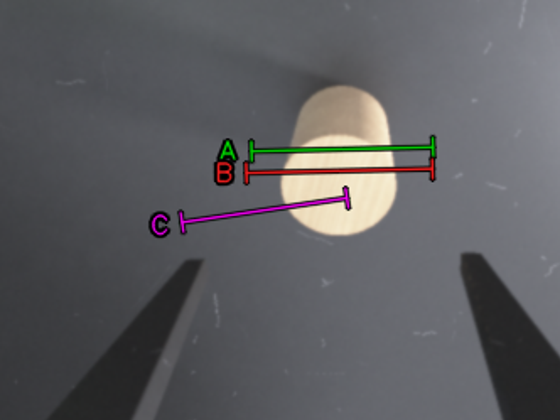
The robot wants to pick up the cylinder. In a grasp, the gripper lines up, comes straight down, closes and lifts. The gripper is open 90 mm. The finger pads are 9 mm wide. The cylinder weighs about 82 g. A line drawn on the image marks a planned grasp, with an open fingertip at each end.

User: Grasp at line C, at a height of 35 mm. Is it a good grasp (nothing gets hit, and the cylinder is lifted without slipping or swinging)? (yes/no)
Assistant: no
